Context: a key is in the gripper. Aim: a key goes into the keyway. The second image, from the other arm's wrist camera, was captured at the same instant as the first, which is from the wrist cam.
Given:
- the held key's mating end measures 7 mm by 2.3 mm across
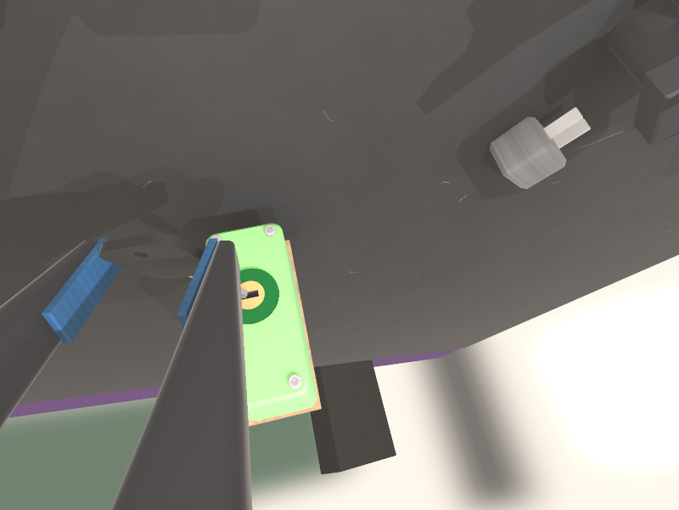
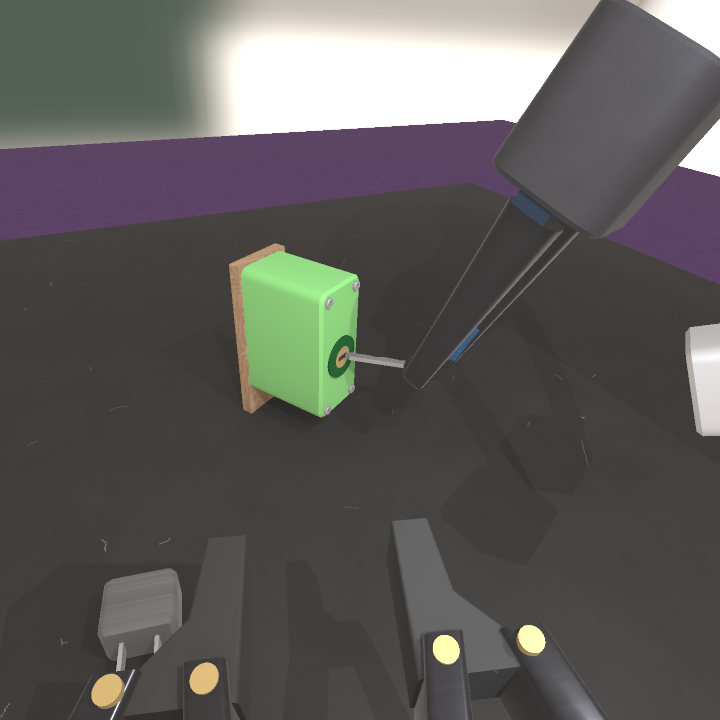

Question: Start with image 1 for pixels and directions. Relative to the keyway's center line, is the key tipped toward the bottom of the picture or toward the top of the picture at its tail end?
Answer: down
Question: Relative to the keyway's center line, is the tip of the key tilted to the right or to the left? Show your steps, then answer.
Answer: Tip at (243, 295)
50 mm back along its center line: (156, 256)
If it were straight, that would be at (207, 238)
The difference has a component of 51.0 px to the left
At about 3.23 px/mm, that's 51.0 / 3.23 = 15.8 mm
Its tail end leans asin(15.8 / 50) = 18° that way, so its tip points to the right
Final answer: right
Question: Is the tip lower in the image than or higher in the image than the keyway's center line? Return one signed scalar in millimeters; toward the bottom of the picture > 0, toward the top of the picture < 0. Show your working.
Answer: Tip at (243, 295), keyway at (249, 294)
Gap along the axis ≈ 0.6 mm
Pushed straight in, it lands at (244, 296)
Its miss has a component of 1.3 px toward the bottom of the picture
Scale that way ≈ 2.21 px/mm
Offset = 1.3 / 2.21 = 0.6 mm
Final answer: 0.6
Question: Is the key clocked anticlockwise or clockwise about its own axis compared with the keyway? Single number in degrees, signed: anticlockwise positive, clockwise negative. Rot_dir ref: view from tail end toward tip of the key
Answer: -13
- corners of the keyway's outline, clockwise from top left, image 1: (240, 293), (258, 289), (258, 296), (240, 300)
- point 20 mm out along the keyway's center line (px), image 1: (238, 276)
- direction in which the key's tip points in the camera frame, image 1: [0.32, 0.34, 0.89]
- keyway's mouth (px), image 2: (342, 356)
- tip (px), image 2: (345, 355)
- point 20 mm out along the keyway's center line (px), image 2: (372, 368)
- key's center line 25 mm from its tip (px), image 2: (389, 361)
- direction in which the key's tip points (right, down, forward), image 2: [-0.97, -0.14, 0.17]
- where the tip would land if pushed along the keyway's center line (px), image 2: (344, 354)
